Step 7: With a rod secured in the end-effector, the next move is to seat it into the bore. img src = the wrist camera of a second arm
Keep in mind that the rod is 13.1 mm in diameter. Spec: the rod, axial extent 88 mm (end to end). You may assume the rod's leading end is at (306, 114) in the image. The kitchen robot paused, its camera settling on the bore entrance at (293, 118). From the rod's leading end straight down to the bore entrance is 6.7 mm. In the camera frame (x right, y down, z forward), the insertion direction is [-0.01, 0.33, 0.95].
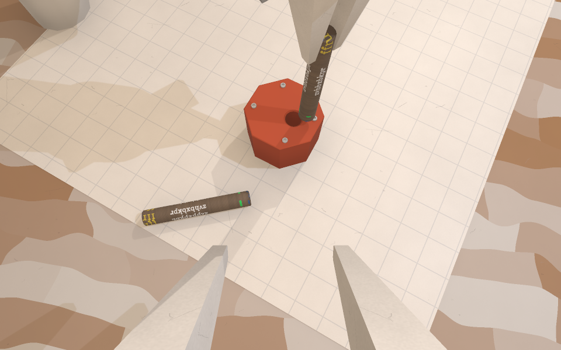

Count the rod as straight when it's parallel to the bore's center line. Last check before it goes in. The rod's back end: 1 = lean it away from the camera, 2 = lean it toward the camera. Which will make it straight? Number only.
2
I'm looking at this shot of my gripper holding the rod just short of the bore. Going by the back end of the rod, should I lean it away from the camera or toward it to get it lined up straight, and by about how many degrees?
Toward the camera, 2°
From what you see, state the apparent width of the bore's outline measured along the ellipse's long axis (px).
17
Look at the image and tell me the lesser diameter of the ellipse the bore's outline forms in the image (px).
15
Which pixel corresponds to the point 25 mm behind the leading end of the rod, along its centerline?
(310, 96)
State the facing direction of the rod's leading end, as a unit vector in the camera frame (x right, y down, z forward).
[-0.04, 0.35, 0.93]
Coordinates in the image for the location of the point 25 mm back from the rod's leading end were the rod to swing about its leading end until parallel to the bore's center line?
(309, 97)
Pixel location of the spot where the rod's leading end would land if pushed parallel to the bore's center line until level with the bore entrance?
(305, 118)
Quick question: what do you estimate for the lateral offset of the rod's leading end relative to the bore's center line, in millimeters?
10
